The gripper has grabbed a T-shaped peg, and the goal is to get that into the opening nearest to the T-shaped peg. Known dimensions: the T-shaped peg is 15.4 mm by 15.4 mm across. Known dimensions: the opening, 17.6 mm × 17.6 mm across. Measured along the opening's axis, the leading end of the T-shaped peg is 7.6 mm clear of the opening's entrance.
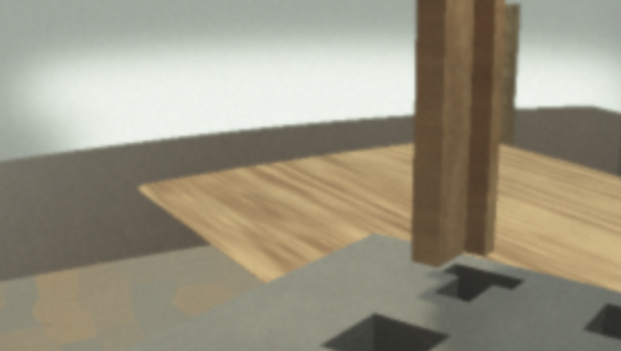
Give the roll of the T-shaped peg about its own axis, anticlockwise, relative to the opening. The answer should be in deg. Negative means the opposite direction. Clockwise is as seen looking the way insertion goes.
0
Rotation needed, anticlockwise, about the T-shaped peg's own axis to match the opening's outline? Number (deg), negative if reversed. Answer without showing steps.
0
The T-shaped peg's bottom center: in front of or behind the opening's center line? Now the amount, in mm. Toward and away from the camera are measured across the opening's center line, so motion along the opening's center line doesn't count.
in front, 3.0 mm
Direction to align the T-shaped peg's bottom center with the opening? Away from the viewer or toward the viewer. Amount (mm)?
away, 3.0 mm
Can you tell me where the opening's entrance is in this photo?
(471, 283)
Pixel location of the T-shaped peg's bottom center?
(443, 253)
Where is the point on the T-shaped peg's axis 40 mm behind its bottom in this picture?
(450, 57)
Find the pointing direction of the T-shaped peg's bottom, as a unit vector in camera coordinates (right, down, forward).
[-0.01, 0.93, 0.37]
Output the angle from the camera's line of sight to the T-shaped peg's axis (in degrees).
70°
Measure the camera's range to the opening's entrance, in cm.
15.6 cm
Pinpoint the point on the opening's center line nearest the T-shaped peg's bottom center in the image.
(473, 250)
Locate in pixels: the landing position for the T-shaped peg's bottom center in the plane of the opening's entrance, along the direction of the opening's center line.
(442, 287)
